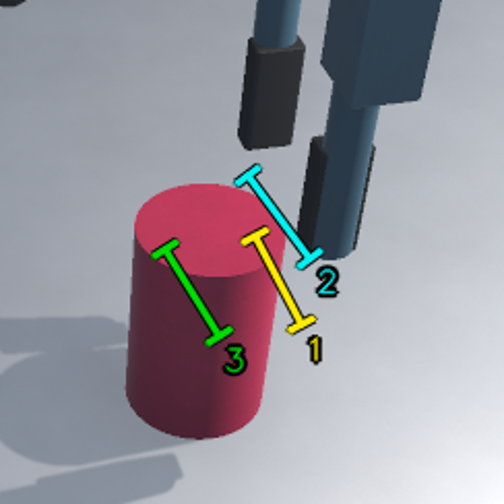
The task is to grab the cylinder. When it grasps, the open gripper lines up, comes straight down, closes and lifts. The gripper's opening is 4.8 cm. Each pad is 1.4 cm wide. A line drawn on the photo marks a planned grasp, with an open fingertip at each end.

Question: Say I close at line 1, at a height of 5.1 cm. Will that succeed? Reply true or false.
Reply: false
